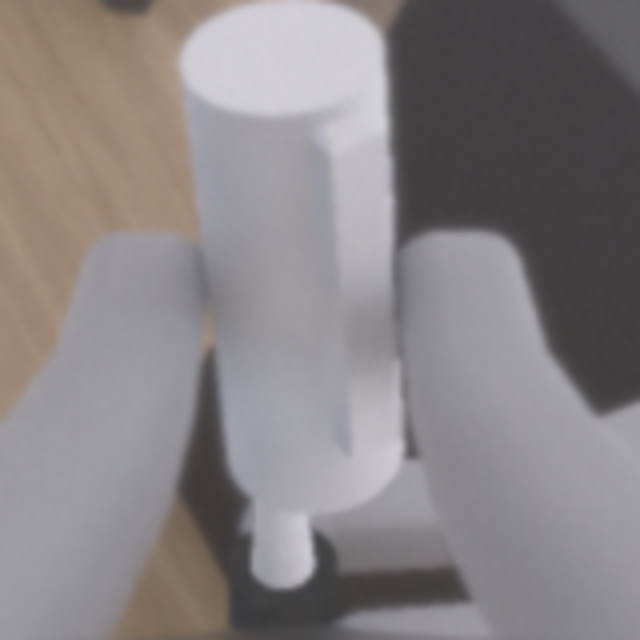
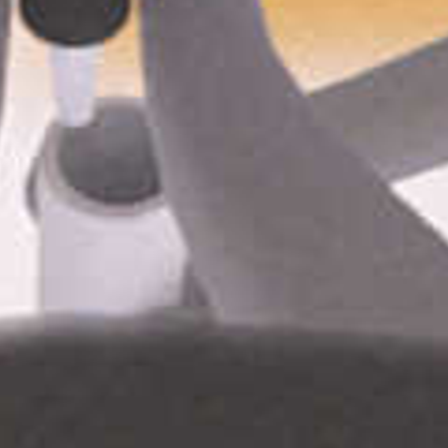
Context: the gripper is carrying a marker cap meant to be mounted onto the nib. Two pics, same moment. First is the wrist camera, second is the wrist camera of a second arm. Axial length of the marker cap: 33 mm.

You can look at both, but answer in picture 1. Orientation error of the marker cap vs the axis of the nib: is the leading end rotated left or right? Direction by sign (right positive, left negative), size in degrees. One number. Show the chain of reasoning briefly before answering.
Leading end at (316, 451)
30 mm back along its center line: (285, 97)
If it were straight, that would be at (310, 97)
The difference has a component of 24.2 px left
At about 16.79 px/mm, that's 24.2 / 16.79 = 1.4 mm
Its rear end leans asin(1.4 / 30) = 3° that way, so its leading end points right
So: +3
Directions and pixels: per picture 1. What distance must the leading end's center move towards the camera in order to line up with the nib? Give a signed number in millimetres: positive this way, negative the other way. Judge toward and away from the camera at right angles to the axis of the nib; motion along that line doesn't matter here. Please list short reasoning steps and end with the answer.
Picture 1: leading end at (316, 451), nib at (279, 458)
Picture 2: leading end at (117, 153), nib at (74, 112)
Let g be the gap along the axis, d the offset away from picture 1's camera, and s the offset to the right in picture 1
s ≈ 2.6 mm
In picture 1 it looks 0.3 mm out along the axis: 0.69 g + 0.72 d - 0.01 s = 0.3
In picture 2 it looks 3.2 mm across the axis (right is positive): -0.92 d + 0.4 s = 3.2
Solving: g = 2.9 mm, d = -2.3 mm
So: -2.3
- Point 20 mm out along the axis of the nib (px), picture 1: (272, 240)
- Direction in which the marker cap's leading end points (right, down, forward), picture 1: [0.05, 0.81, 0.58]
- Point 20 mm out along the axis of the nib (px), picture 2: (74, 279)
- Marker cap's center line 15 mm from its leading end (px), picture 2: (110, 271)
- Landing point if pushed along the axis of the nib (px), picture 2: (118, 126)
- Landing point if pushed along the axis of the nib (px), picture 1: (316, 482)
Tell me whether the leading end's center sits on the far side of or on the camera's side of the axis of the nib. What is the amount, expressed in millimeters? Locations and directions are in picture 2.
1.3 mm to the camera's side
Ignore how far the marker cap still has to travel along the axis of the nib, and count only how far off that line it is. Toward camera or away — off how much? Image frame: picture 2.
1.3 mm toward the camera.
